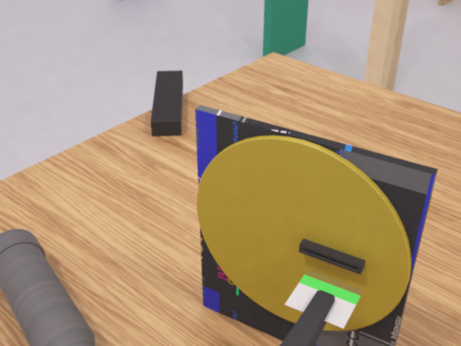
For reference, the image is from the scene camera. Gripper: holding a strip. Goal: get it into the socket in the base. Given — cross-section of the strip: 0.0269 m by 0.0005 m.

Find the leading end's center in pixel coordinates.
(335, 279)
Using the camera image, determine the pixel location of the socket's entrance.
(329, 259)
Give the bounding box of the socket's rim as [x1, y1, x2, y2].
[302, 248, 357, 270]
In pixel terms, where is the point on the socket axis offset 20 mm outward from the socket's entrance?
(312, 285)
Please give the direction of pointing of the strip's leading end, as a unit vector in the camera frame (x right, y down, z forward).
[0.50, -0.49, 0.72]
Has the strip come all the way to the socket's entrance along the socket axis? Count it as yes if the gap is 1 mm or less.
no
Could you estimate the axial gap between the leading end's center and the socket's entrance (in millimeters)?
11.4
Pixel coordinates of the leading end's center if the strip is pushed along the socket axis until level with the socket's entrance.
(343, 264)
